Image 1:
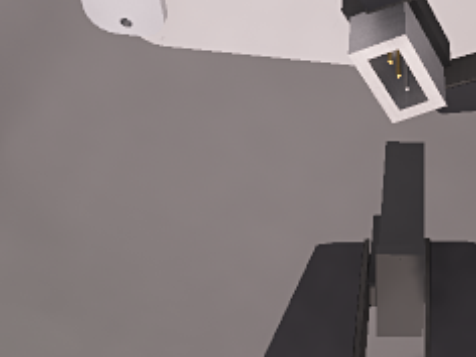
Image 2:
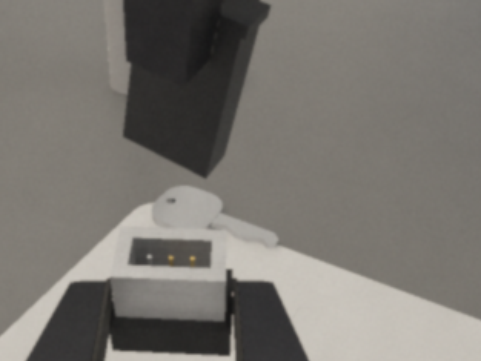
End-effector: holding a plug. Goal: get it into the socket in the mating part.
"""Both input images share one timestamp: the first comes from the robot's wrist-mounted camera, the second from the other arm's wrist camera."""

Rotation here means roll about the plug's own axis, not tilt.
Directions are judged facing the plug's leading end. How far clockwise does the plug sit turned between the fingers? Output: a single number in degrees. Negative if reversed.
-2
